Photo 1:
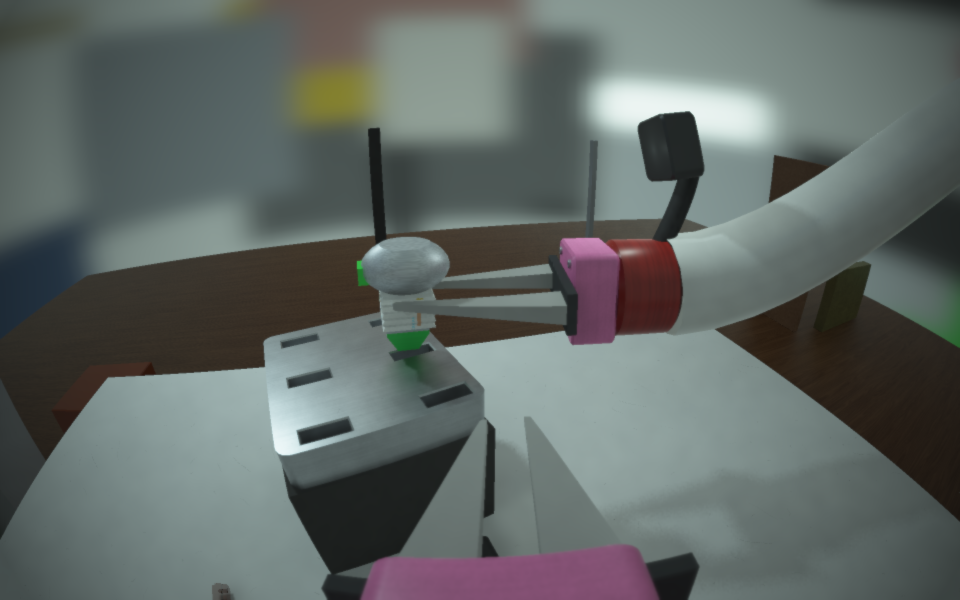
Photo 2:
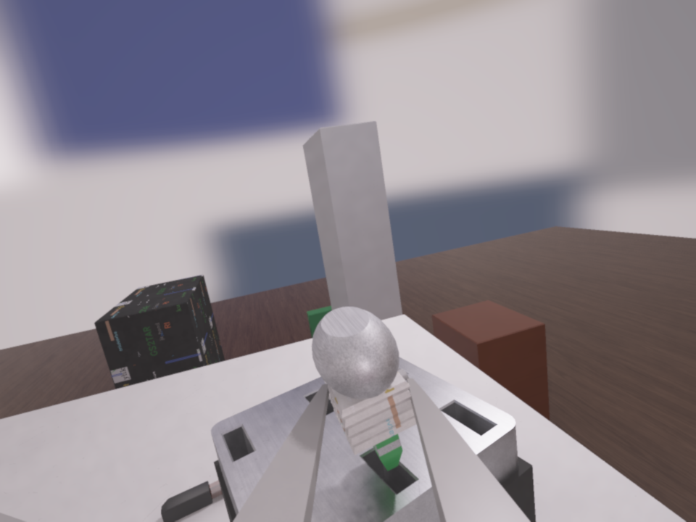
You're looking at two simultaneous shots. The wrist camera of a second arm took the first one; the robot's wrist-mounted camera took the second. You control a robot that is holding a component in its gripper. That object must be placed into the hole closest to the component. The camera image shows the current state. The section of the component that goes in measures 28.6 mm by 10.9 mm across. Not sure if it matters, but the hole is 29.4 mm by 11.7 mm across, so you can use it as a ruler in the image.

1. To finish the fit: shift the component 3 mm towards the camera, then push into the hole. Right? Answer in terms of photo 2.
Not yet. Tilt the component's back end 7 degrees right and 4 degrees away from the camera, pivoting on its tip. Turn it 14 degrees counterclockwise, as seen from its back end. Then make that move, and slide it straight in.
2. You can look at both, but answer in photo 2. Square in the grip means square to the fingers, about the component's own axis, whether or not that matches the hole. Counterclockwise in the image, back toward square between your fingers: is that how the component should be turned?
No
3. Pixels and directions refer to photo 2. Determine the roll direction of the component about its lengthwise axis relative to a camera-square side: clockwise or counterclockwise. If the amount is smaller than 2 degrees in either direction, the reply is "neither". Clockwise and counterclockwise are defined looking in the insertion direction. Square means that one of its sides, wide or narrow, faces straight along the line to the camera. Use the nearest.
counterclockwise
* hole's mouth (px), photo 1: [412, 351]
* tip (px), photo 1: [408, 347]
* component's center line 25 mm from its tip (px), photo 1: [406, 317]
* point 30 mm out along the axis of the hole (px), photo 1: [408, 312]
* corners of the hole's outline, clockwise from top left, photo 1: [389, 352], [428, 342], [434, 349], [395, 360]
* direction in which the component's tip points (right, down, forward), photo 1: [-0.07, 0.87, 0.48]
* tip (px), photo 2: [386, 457]
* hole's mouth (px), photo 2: [387, 466]
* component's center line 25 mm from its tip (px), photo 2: [374, 417]
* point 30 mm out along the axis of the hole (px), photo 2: [379, 413]
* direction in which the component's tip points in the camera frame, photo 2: [0.27, 0.92, 0.28]
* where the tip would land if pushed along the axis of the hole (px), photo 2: [387, 462]
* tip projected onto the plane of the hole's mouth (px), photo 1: [408, 350]
